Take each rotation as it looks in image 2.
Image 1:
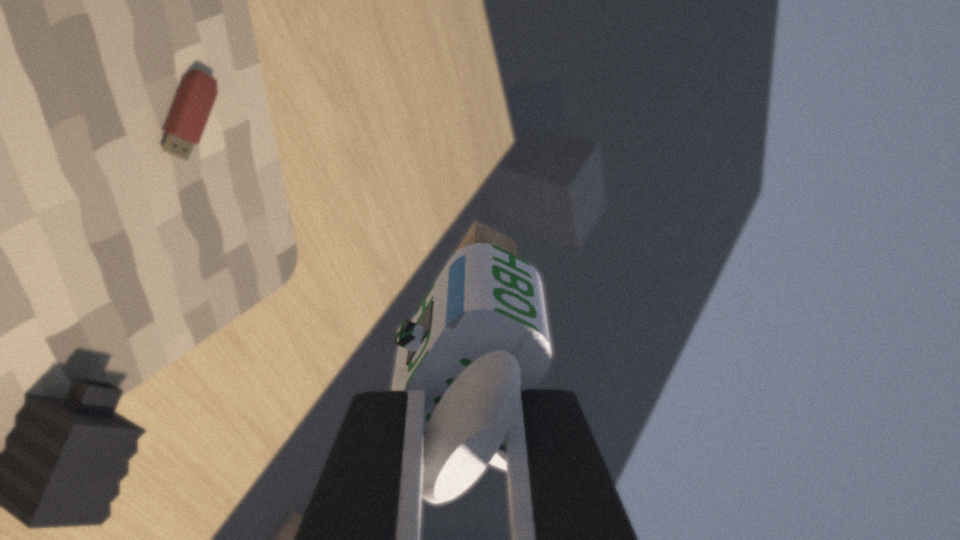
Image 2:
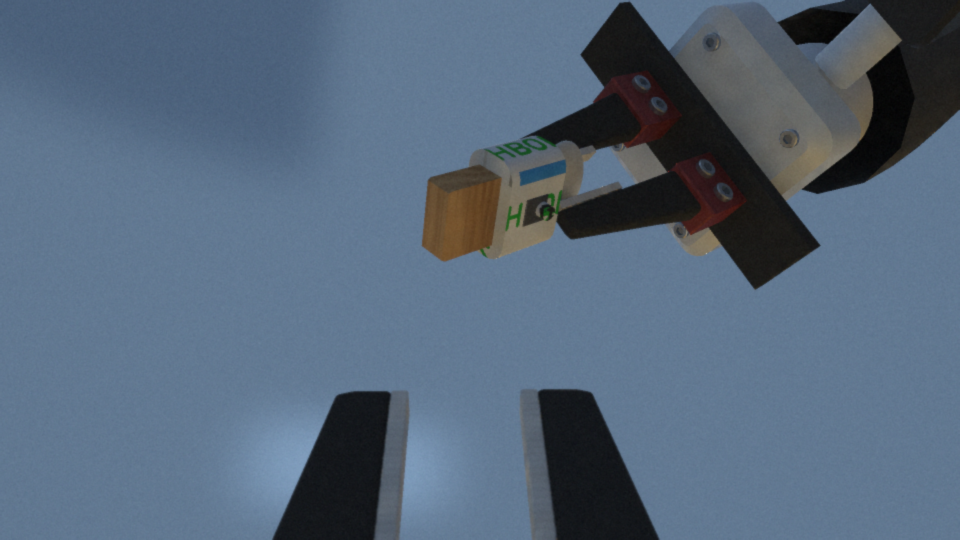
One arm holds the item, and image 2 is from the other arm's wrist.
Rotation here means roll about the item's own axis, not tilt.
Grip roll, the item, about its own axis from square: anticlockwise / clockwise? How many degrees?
29° anticlockwise
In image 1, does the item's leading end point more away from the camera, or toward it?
Away
